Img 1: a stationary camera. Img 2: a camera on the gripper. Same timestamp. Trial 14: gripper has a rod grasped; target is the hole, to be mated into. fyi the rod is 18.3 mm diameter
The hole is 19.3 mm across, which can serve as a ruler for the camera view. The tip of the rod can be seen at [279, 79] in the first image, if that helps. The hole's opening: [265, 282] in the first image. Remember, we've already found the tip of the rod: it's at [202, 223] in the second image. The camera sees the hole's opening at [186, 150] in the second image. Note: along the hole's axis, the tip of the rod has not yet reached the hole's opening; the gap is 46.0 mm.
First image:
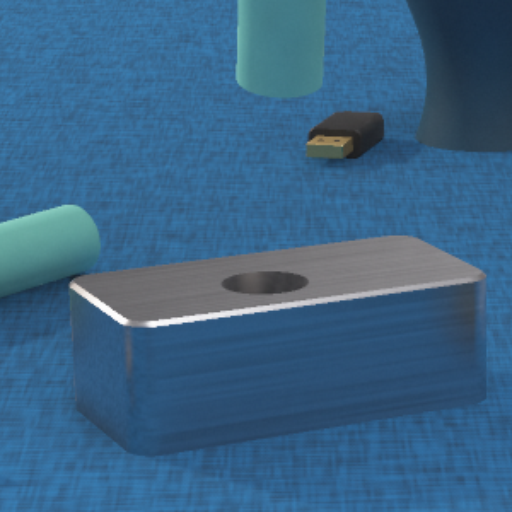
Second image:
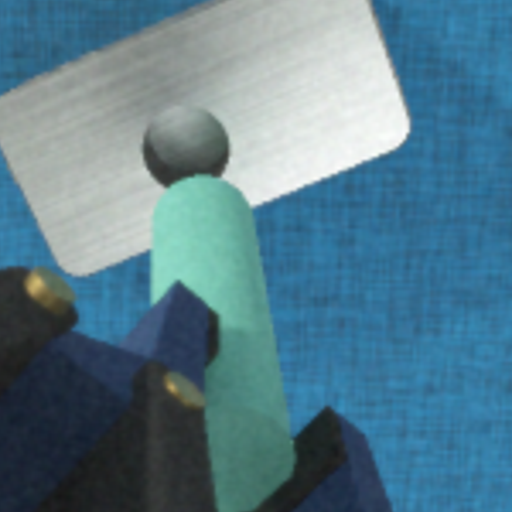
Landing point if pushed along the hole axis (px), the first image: [285, 288]
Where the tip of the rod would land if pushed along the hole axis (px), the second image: [206, 175]
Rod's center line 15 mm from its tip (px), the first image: [281, 14]

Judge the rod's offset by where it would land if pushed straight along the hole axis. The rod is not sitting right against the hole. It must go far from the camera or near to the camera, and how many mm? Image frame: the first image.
Far from the camera, by 5.5 mm.
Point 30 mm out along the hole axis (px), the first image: [260, 148]
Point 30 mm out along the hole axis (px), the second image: [181, 175]

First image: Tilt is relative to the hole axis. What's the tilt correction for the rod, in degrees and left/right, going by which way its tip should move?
3° right

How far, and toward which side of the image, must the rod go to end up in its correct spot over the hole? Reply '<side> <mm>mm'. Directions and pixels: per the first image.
left 4.5mm

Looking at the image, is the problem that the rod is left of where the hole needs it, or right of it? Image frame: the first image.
It's right of it.
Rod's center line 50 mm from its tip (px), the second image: [216, 381]

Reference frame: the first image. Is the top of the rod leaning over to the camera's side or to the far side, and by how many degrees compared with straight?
To the camera's side, 13 degrees.

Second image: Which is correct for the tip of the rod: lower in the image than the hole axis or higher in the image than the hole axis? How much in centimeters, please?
Lower, 0.55 cm

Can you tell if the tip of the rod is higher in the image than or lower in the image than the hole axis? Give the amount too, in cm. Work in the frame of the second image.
Lower, 0.55 cm
